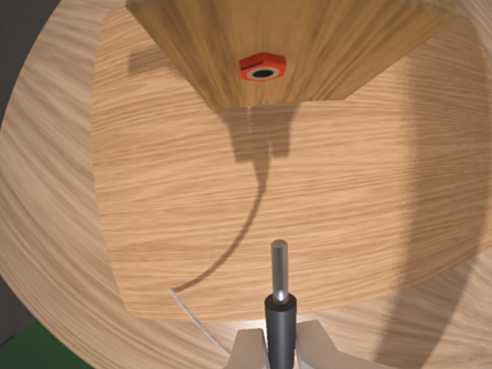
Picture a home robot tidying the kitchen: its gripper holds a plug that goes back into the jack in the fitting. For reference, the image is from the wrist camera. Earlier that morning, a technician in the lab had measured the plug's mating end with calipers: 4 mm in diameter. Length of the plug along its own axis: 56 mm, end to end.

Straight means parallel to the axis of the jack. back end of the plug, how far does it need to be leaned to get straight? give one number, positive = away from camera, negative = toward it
-6°
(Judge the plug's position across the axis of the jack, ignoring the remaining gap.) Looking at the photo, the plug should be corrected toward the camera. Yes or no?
Yes
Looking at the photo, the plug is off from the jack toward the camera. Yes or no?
No
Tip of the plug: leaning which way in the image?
Right
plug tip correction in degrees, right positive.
-4
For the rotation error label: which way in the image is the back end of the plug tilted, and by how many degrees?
Left, 4°
